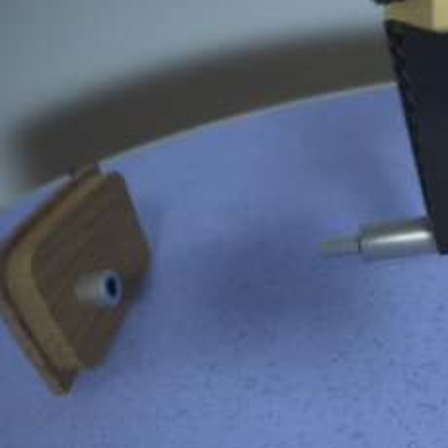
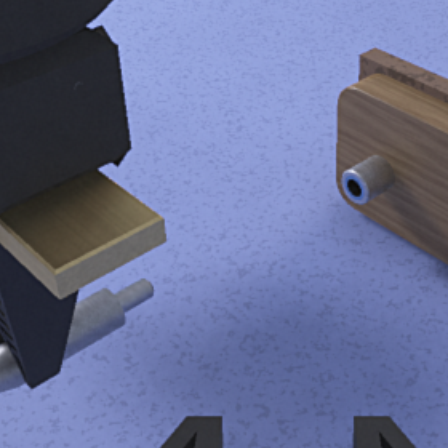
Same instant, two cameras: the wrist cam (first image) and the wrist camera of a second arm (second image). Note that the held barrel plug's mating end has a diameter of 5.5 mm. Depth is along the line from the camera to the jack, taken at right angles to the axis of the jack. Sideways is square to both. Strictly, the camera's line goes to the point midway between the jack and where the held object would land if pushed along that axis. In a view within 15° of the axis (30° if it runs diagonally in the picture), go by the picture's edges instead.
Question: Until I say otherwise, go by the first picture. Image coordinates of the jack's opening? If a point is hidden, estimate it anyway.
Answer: [112, 287]
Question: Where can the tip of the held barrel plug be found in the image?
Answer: [321, 249]
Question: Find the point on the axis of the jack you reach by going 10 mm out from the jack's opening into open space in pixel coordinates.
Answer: [136, 283]
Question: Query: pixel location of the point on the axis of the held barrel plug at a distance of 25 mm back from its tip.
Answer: [411, 236]
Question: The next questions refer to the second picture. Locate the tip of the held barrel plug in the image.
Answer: [149, 286]
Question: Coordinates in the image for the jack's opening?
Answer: [354, 187]
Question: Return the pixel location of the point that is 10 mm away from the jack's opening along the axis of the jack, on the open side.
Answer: [330, 201]
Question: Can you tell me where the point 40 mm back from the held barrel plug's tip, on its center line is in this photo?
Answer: [6, 367]
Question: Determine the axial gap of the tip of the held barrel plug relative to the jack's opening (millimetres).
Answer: 72 mm
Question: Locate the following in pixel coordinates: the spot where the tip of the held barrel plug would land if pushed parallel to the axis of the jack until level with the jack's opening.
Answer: [346, 174]
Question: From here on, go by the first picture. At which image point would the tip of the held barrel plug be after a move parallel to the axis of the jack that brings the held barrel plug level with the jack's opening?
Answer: [104, 284]
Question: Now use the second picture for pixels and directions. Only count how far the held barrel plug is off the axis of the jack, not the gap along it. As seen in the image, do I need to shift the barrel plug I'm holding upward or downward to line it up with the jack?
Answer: downward
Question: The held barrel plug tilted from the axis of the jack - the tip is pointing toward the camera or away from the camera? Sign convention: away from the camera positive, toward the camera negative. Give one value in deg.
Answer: 0
